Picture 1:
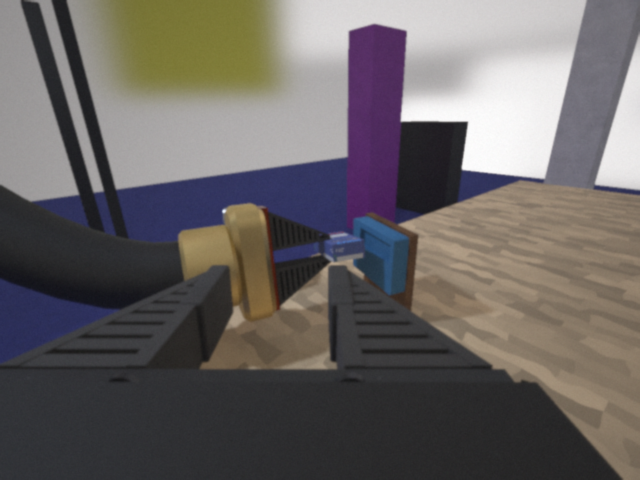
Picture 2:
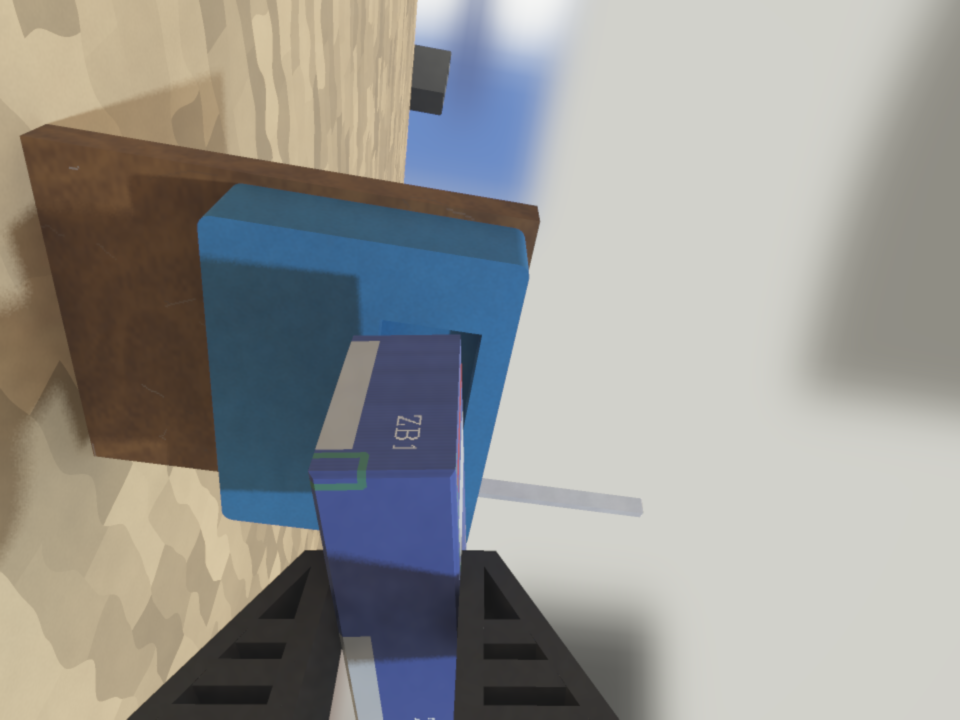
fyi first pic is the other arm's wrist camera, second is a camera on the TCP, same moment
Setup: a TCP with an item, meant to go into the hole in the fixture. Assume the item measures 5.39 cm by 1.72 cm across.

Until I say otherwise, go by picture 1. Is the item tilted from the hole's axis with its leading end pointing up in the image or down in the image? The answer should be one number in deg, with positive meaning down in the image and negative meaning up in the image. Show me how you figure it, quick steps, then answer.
Leading end at x=353, y=243
30 mm back along its center line: x=326, y=247
If it were straight, that would be at x=326, y=248
The difference has a component of 1.0 px up in the image
At about 1.0 px/mm, that's 1.0 / 1.0 = 1.0 mm
Its back end leans asin(1.0 / 30) = 2° that way, so its leading end points down in the image
Final answer: 2
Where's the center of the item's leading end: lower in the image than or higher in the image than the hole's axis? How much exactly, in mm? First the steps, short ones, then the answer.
Leading end at x=353, y=243, hole at x=373, y=244
Gap along the axis ≈ 18.6 mm
Pushed straight in, it lands at x=368, y=240
Its miss has a component of 5.2 px up in the image
Scale that way ≈ 0.96 px/mm
Offset = 5.2 / 0.96 = 5.4 mm
Final answer: Higher, 5.4 mm
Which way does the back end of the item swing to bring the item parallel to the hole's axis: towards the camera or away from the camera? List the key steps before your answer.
If it were straight, the item would be seen about 63° from end-on
It's seen about 66° from end-on
Its back end leans 66 - 63 = 3° away from the camera, so its leading end points towards the camera
Final answer: Towards
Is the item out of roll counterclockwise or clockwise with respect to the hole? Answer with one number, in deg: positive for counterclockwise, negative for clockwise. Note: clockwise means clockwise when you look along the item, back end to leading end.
10
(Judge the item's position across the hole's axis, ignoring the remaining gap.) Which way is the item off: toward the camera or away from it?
Away from the camera, 9.0 mm.
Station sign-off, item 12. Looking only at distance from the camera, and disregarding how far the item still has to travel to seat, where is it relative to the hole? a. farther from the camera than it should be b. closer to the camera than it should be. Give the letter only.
a
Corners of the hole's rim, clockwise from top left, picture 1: x=360, y=227, x=390, y=245, x=389, y=264, x=359, y=244
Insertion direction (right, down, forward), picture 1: [0.92, -0.16, 0.36]
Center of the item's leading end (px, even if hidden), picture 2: x=417, y=462
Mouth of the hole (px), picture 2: x=415, y=437
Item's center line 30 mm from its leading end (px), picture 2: x=401, y=600
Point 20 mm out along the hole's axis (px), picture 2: x=405, y=507
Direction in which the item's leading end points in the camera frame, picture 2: [-0.01, -0.51, 0.86]
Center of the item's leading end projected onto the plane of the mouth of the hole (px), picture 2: x=425, y=400
